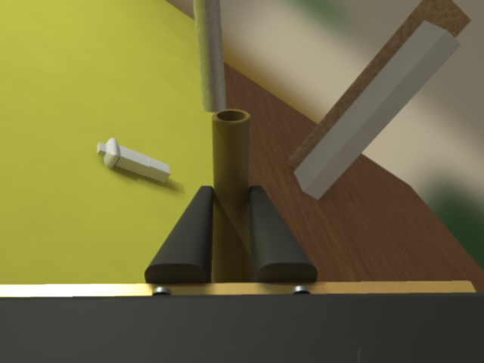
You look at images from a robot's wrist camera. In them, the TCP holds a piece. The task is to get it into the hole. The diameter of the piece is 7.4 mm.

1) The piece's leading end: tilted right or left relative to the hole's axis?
Right
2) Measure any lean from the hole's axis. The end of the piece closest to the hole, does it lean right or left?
It leans right.
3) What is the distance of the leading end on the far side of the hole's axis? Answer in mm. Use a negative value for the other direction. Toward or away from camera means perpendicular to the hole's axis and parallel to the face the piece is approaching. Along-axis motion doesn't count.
-5.7
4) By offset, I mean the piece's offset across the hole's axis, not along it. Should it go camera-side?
No.
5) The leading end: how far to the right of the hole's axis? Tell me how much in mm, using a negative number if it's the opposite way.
-5.3
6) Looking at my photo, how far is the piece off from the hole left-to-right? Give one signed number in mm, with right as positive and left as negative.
-5.3 mm
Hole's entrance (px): (231, 115)
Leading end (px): (214, 108)
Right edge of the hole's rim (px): (245, 115)
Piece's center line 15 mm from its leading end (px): (210, 60)
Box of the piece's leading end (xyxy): [202, 104, 226, 112]
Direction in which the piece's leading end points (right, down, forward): [0.04, 0.88, 0.48]
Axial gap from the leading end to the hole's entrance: 4.6 mm
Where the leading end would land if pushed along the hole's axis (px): (214, 122)
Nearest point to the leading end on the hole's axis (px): (231, 102)
